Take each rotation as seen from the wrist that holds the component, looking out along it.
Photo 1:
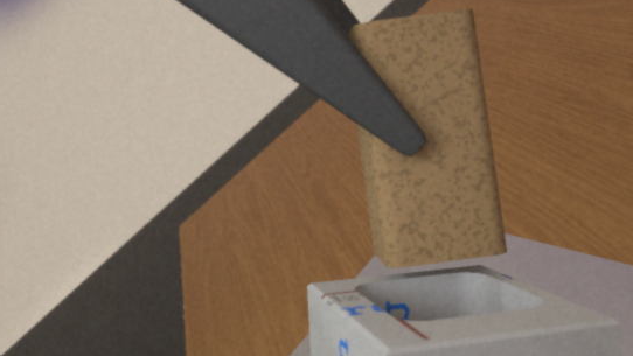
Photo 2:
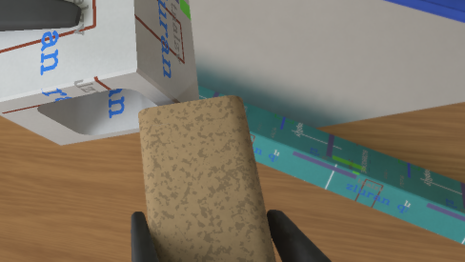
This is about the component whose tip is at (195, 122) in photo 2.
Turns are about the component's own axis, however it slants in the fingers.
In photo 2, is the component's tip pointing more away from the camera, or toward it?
Away
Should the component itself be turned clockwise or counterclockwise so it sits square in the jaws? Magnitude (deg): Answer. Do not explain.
Clockwise, 19 degrees
